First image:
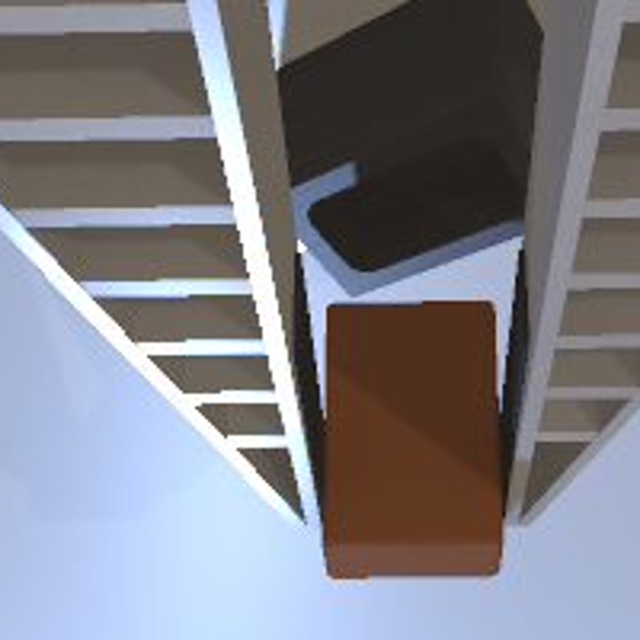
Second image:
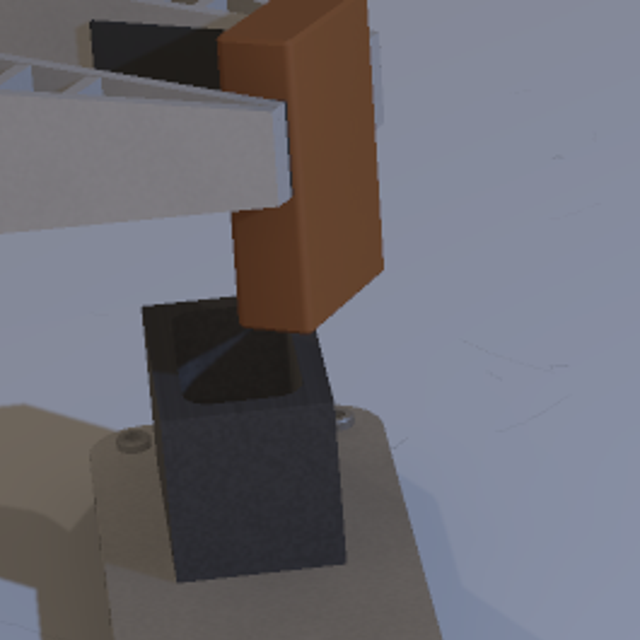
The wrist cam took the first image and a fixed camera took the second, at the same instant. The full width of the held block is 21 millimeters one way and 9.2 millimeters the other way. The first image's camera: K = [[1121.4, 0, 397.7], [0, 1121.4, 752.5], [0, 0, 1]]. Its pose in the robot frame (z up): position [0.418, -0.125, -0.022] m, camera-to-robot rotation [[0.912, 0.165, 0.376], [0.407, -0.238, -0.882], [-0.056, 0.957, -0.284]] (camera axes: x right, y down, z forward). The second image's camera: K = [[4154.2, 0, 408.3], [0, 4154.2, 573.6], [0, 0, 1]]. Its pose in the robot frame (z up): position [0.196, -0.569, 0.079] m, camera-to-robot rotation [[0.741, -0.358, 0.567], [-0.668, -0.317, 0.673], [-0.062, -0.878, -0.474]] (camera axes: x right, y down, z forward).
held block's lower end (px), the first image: (410, 323)
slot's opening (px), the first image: (415, 210)
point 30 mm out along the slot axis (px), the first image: (401, 427)
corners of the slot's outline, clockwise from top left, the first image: (296, 209), (484, 128), (535, 211), (358, 278)
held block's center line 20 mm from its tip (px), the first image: (411, 460)
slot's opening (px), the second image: (235, 352)
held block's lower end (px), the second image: (312, 299)
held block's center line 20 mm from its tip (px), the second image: (300, 130)
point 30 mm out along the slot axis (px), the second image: (213, 108)
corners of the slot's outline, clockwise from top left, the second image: (167, 313), (283, 301), (305, 393), (184, 407)
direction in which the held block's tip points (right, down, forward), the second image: [0.06, 0.91, 0.42]
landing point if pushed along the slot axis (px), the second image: (318, 364)
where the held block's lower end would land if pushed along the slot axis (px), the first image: (413, 270)

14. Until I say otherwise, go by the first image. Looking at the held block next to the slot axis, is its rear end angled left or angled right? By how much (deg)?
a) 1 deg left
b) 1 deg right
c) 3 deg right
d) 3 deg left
c

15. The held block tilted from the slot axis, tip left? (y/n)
yes

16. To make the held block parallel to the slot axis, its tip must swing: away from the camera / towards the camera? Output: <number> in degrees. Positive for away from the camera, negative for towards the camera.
-1

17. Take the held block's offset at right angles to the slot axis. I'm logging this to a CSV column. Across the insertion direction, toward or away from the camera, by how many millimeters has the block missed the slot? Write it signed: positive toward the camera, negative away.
-10.5

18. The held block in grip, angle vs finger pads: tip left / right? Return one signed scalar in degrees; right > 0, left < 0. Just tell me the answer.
0

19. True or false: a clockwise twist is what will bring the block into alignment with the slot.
False

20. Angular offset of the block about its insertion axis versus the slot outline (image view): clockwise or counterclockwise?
clockwise
